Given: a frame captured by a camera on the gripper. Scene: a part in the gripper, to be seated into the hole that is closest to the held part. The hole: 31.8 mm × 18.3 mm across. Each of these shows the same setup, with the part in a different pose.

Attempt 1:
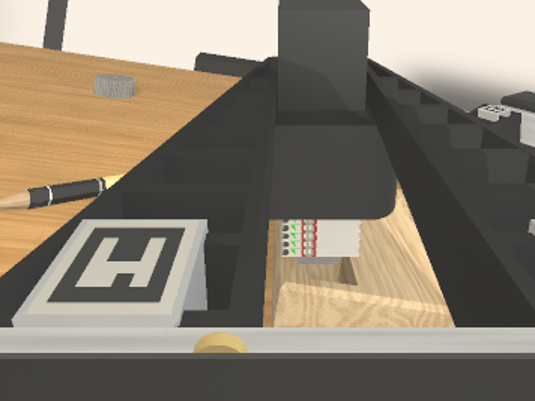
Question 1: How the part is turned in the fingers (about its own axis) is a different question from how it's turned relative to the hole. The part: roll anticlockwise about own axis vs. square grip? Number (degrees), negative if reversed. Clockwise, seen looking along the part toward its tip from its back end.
0
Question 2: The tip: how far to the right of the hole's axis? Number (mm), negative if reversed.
-6.7
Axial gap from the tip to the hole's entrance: 3.9 mm

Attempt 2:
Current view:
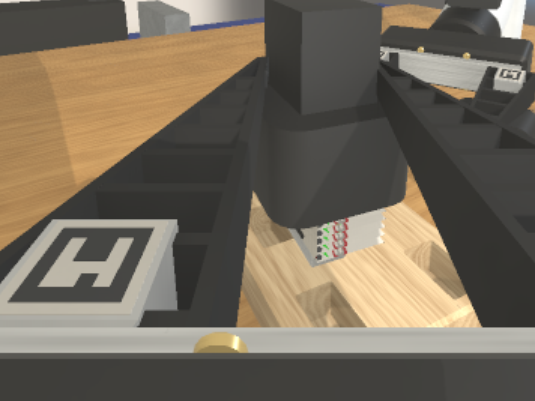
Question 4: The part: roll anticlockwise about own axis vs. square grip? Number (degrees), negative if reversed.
22
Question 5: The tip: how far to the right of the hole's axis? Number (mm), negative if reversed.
-8.2
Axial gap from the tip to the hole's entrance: 23.1 mm

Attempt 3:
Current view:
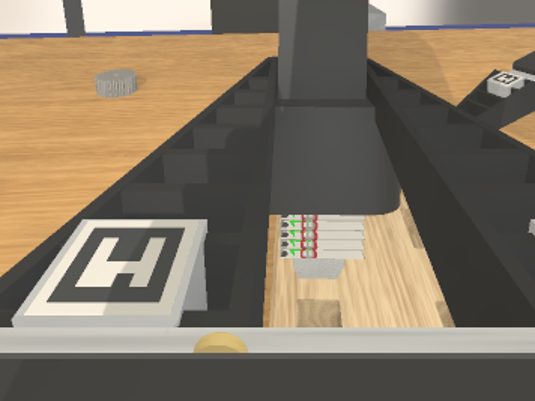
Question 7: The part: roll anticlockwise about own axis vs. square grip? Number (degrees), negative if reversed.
0
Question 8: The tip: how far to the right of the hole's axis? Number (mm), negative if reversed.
-2.1
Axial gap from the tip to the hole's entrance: 28.4 mm

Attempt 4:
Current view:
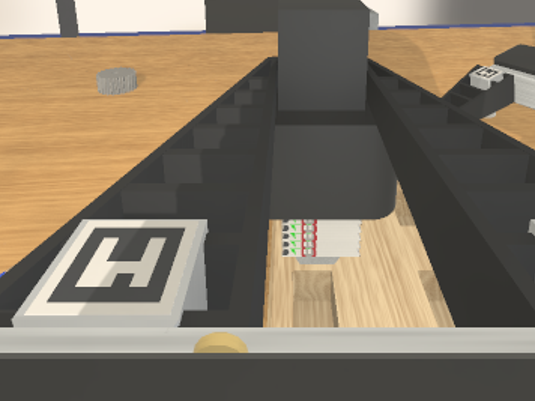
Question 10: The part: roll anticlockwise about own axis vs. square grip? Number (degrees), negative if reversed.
0
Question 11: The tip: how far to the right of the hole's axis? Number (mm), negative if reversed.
0.0
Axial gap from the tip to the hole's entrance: 28.6 mm

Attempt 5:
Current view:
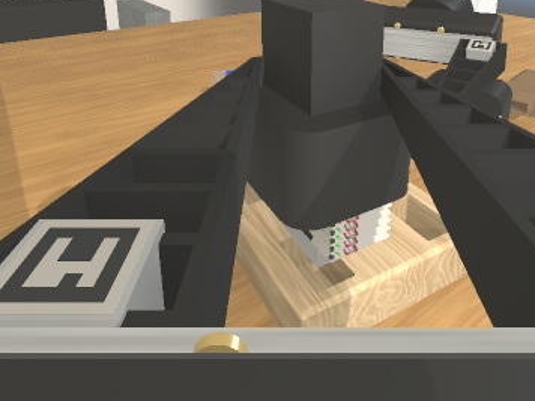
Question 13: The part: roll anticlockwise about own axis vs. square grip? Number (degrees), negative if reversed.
29
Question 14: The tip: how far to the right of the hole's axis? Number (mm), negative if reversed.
0.0
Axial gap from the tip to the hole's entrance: 7.9 mm

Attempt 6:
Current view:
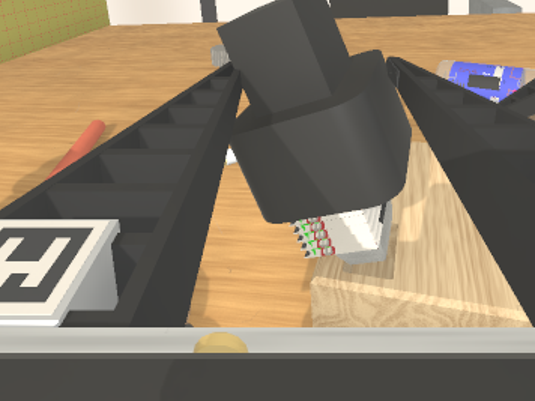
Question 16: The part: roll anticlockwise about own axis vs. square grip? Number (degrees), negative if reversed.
-20
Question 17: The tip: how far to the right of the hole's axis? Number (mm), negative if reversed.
0.0
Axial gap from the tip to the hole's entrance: 2.8 mm

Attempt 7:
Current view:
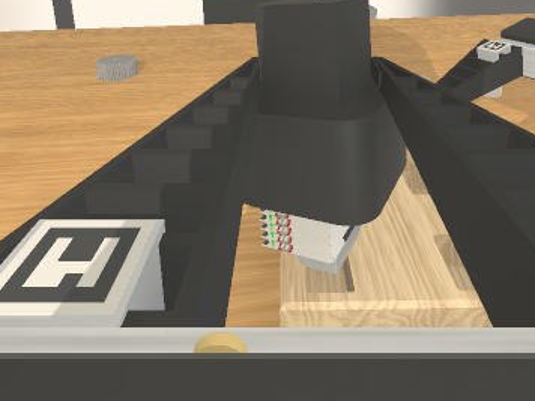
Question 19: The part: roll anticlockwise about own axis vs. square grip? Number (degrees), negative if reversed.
-28
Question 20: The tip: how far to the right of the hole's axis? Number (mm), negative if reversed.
1.4
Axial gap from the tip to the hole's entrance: 11.0 mm

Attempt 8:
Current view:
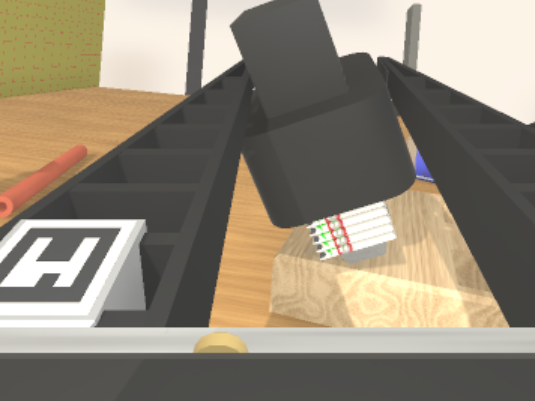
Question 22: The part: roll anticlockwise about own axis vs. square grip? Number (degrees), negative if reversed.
-3
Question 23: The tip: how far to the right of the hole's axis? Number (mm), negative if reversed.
12.4
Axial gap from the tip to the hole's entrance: 7.8 mm
